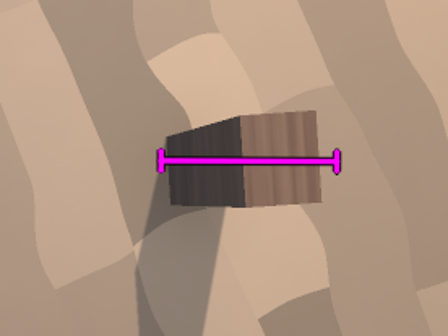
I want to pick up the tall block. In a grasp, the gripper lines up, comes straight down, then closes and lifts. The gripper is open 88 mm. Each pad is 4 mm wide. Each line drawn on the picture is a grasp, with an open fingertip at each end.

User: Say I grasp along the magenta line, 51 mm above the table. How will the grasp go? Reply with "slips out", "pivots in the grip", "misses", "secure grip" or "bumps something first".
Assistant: secure grip
